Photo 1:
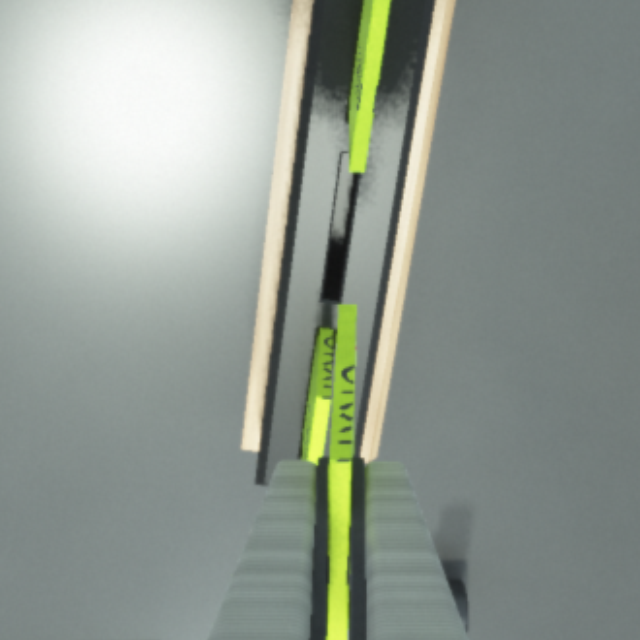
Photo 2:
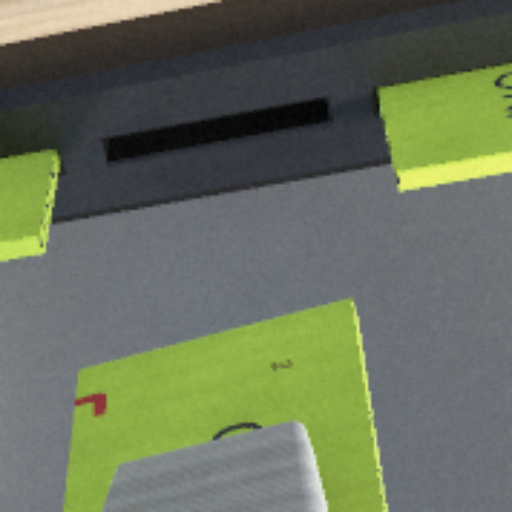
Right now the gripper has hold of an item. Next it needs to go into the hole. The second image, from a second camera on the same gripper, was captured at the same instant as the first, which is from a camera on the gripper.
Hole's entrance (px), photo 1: [340, 230]
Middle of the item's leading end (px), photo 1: [346, 390]
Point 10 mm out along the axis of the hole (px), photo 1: [340, 260]
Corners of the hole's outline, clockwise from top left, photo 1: [342, 153], [360, 156], [339, 302], [322, 300]
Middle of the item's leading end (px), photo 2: [215, 343]
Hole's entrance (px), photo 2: [215, 132]
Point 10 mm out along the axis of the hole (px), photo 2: [215, 173]
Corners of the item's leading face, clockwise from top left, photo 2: [78, 368], [351, 296], [357, 317], [86, 387]
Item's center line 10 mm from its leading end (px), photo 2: [216, 411]
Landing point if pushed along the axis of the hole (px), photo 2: [212, 123]
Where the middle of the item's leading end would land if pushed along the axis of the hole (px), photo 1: [348, 230]

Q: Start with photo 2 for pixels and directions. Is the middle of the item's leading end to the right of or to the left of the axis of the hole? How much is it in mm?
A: 0 mm

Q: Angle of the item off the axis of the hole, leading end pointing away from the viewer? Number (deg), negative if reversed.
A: -1

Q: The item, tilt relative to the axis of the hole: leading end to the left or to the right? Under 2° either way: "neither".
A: neither

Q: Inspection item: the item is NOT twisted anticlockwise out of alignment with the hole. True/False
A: False

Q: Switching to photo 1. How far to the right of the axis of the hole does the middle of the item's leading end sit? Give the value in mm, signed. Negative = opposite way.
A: +1

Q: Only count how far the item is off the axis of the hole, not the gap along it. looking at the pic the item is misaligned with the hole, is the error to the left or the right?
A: to the right
